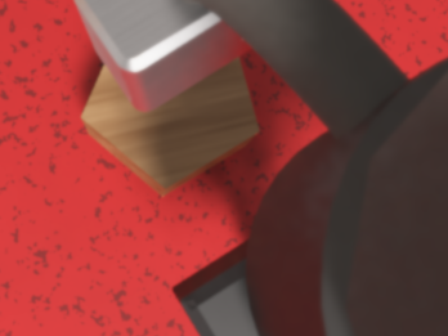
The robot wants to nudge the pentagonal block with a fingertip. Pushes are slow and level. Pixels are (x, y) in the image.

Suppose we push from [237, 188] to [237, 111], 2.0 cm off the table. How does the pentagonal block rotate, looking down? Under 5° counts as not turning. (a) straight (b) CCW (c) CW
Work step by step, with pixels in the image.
In the image, it goes mostly up.
The center of mass is at [170, 106].
The push's line passes right of the center of mass.
Pushing up, right of the center of mass, turns it counterclockwise.
Answer: b
